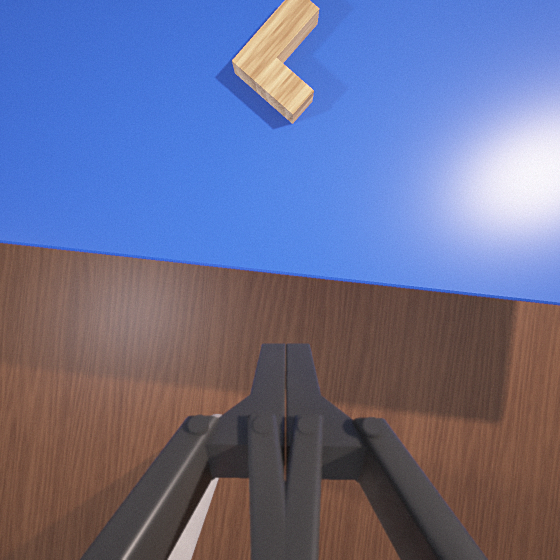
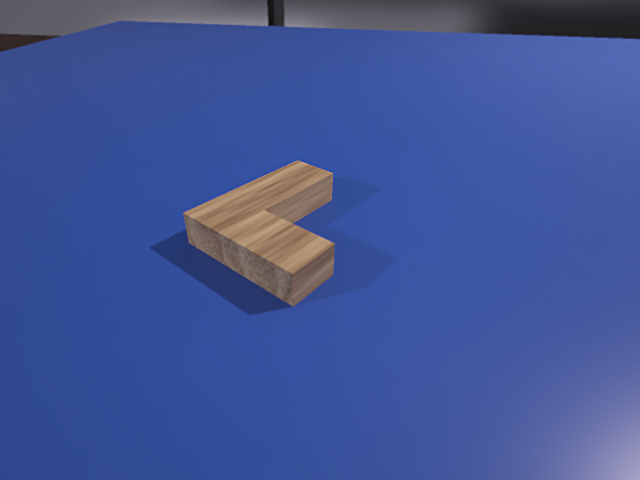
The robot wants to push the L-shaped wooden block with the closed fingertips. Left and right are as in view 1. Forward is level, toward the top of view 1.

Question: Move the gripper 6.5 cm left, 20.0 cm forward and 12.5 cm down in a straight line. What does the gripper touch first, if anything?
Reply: Nothing
